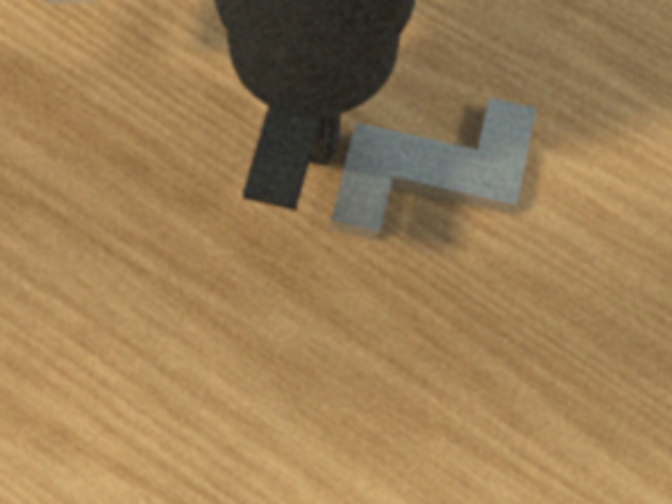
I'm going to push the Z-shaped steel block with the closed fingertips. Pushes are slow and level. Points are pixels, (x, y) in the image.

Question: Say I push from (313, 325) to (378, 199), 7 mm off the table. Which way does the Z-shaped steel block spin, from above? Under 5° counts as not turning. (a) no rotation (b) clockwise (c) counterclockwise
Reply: b
